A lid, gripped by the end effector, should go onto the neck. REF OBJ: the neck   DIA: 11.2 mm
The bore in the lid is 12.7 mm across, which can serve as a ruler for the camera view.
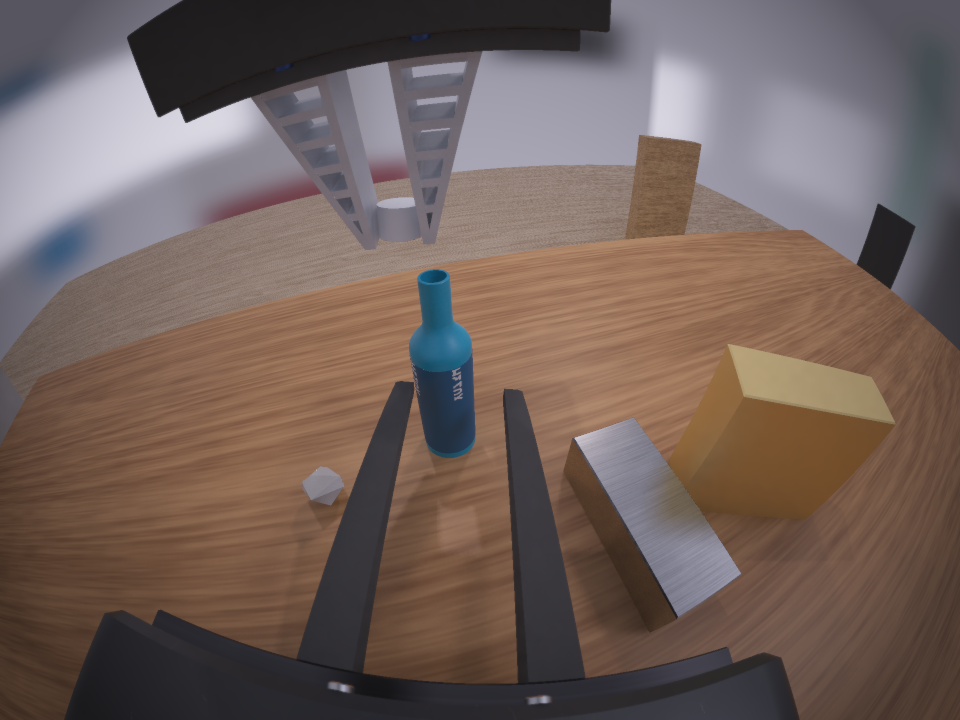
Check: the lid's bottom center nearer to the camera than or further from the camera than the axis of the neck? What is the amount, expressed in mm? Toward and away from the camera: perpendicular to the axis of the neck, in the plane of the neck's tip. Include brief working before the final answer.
Bottom at [401, 234], neck at [433, 276]
Gap along the axis ≈ 12.2 mm
Pushed straight on, it lands at [405, 265]
Its miss has a component of 13.7 px further from the camera
Scale that way ≈ 1.29 px/mm
Offset = 13.7 / 1.29 = 10.6 mm
So: 10.6 mm further
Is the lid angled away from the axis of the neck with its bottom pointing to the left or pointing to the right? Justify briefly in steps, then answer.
Bottom at [401, 234]
10 mm back along its center line: [400, 207]
If it were straight, that would be at [398, 207]
The difference has a component of 2.0 px to the right
At about 2.98 px/mm, that's 2.0 / 2.98 = 0.7 mm
Its top leans asin(0.7 / 10) = 4° that way, so its bottom points to the left
So: Left
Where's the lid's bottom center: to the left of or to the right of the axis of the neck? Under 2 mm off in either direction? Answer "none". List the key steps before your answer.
Bottom at [401, 234], neck at [433, 276]
Gap along the axis ≈ 12.2 mm
Pushed straight on, it lands at [405, 265]
Its miss has a component of 26.4 px to the left
Scale that way ≈ 2.86 px/mm
Offset = 26.4 / 2.86 = 9.2 mm
So: Left
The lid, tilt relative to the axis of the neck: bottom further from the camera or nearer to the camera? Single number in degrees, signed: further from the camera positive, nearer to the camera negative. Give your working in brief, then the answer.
Bottom at [401, 234]
10 mm back along its center line: [400, 207]
If it were straight, that would be at [398, 207]
The difference has a component of 0.5 px further from the camera
At about 0.87 px/mm, that's 0.5 / 0.87 = 0.6 mm
Its top leans asin(0.6 / 10) = 3° that way, so its bottom points nearer to the camera
So: -3
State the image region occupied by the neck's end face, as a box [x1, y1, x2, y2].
[417, 268, 449, 284]
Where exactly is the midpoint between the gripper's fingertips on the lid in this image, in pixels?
[402, 233]
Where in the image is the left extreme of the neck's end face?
[417, 278]
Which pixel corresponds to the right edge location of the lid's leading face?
[424, 233]
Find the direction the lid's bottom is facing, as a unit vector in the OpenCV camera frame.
[-0.03, 0.81, 0.59]
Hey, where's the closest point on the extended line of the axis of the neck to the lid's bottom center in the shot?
[430, 243]
